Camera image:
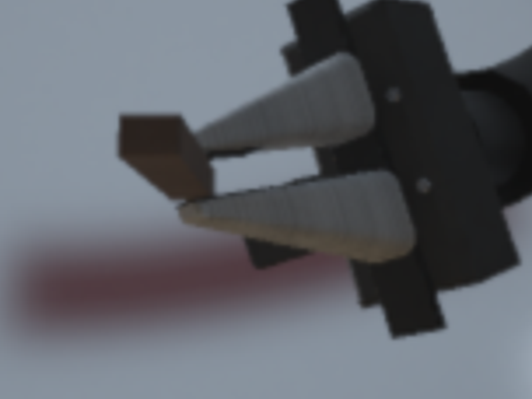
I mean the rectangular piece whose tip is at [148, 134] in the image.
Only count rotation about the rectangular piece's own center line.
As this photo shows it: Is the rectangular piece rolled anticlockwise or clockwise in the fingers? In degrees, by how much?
Clockwise, 17°
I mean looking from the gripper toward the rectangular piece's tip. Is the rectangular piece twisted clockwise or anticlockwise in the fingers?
Anticlockwise
